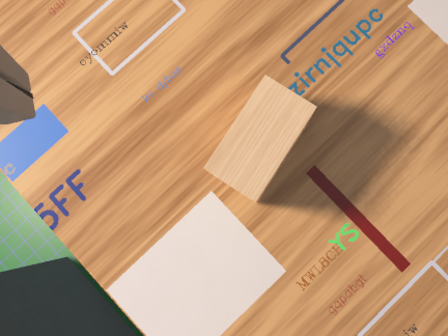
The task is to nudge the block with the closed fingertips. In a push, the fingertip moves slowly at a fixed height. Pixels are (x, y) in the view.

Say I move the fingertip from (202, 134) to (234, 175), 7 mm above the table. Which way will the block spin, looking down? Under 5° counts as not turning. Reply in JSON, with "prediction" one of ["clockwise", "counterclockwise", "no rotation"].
{"prediction": "counterclockwise"}

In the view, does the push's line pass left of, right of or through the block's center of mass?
Left of it
